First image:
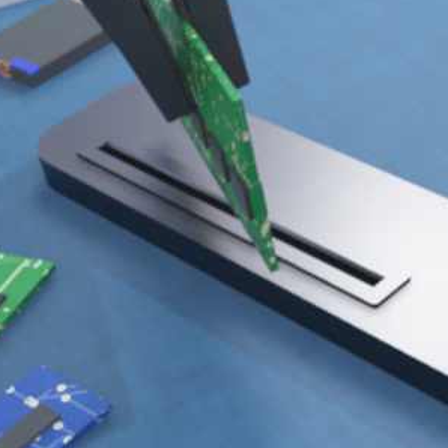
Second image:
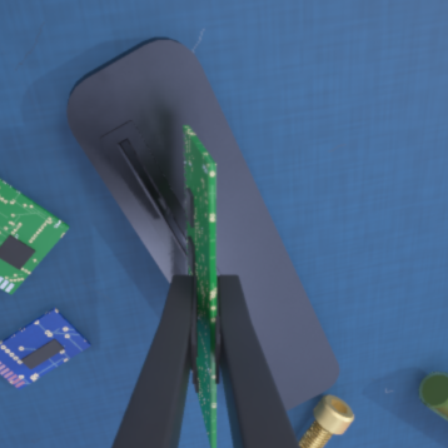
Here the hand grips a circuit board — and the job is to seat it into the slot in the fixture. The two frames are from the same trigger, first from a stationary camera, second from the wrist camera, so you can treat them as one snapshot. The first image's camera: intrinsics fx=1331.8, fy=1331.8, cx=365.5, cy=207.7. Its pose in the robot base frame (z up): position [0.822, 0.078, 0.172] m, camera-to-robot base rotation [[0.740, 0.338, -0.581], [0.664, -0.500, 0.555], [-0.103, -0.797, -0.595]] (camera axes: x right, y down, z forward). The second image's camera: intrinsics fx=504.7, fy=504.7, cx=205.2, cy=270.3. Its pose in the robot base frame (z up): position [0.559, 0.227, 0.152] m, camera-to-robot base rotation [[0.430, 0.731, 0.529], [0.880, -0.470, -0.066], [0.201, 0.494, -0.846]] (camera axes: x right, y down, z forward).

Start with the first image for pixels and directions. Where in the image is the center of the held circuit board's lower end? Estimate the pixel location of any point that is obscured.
(210, 165)
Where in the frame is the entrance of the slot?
(228, 207)
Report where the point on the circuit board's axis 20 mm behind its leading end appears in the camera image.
(190, 81)
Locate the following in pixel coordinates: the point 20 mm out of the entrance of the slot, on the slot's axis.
(212, 127)
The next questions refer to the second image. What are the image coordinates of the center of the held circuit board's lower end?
(189, 261)
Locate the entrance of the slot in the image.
(189, 253)
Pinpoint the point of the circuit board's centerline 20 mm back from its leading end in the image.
(201, 294)
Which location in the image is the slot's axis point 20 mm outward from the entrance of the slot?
(201, 285)
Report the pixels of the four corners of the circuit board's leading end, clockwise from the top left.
(182, 132), (188, 131), (195, 362), (190, 363)
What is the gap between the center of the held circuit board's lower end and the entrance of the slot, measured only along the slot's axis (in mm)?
10 mm
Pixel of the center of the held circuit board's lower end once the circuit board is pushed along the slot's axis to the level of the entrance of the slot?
(184, 247)
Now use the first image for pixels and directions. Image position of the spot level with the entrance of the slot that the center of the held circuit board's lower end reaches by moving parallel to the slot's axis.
(218, 203)
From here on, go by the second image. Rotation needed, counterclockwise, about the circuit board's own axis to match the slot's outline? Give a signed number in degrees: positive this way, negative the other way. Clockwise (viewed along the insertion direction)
26
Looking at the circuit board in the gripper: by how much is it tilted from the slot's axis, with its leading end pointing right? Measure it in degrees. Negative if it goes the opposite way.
0
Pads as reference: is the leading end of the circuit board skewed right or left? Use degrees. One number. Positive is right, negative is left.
-11
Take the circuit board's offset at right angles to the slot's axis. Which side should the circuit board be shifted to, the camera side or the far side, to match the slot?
The far side, 3 mm.
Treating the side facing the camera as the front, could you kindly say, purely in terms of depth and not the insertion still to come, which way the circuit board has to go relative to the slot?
Toward the back
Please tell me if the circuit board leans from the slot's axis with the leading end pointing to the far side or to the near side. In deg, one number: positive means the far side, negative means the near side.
2
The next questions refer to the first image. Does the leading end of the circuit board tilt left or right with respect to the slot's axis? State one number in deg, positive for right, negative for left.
1
